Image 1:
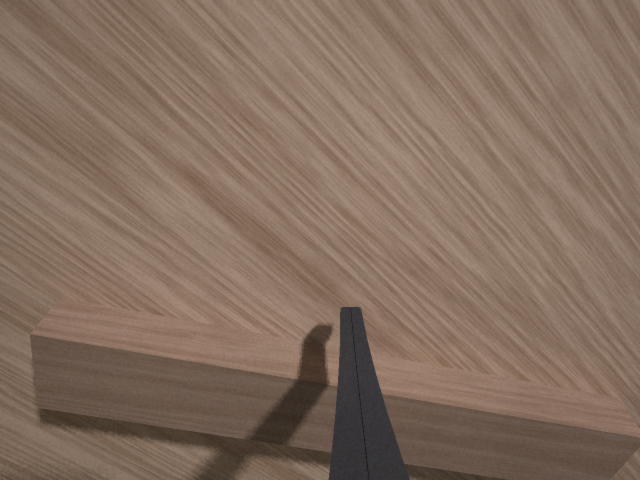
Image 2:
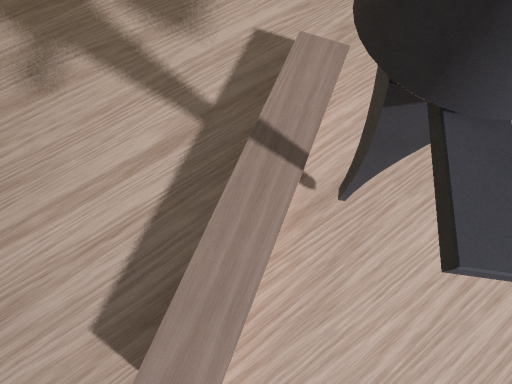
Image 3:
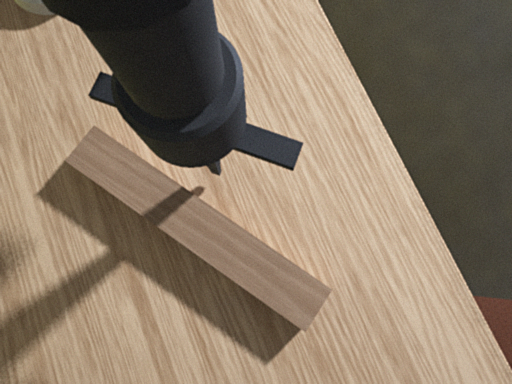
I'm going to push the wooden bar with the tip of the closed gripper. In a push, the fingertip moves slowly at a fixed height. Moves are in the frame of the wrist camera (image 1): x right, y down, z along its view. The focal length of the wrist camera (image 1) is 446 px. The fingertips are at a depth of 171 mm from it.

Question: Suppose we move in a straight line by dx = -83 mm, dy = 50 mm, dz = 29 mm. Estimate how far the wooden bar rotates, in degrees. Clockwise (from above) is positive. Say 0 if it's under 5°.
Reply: -19

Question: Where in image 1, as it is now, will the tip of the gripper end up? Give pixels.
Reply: (160, 413)

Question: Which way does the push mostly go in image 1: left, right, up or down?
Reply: left

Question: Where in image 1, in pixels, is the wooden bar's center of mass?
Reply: (348, 402)

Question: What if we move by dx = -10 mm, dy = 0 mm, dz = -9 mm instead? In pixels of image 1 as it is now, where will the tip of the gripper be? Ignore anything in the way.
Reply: (325, 314)

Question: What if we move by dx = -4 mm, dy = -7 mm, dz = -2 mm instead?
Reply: (340, 292)

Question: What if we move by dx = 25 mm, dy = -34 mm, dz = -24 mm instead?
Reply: (431, 218)
